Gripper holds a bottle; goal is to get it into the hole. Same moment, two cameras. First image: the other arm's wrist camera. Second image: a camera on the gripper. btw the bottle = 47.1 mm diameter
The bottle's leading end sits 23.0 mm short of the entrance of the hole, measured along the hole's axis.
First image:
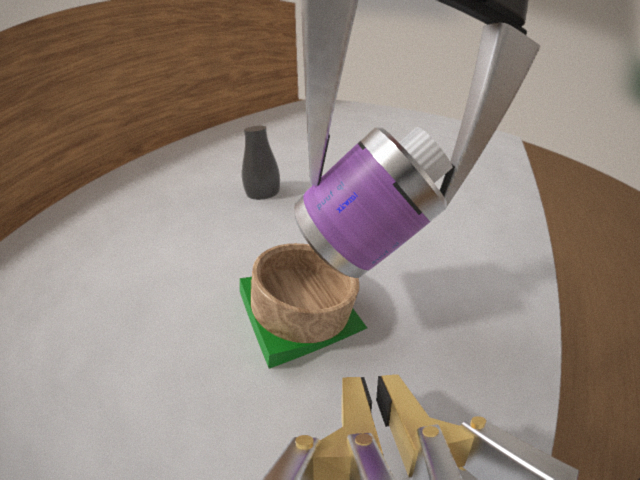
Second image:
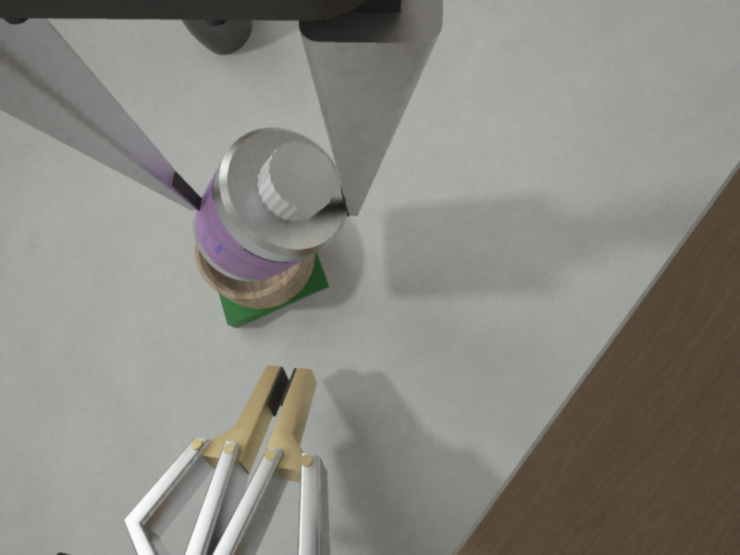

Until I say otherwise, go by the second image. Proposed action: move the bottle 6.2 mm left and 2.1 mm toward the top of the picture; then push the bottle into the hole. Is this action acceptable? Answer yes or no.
No. Tilt the bottle's back end 34° left and 3° toward the top of the picture, pivoting on its leading end. Then make that move, and slide it straight in.
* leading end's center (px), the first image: (328, 239)
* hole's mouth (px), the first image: (307, 273)
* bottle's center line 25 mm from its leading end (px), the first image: (367, 205)
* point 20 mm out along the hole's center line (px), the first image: (313, 241)
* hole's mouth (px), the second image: (250, 244)
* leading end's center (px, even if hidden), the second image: (247, 231)
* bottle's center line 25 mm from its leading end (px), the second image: (265, 214)
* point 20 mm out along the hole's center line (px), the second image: (237, 229)
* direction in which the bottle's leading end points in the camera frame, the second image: [-0.51, 0.18, 0.84]
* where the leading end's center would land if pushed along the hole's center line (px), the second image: (262, 247)
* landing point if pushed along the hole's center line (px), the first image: (319, 276)

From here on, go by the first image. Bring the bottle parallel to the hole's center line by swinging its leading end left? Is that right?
no

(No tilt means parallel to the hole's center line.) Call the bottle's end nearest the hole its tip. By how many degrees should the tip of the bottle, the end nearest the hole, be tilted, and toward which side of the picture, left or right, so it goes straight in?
33° to the right
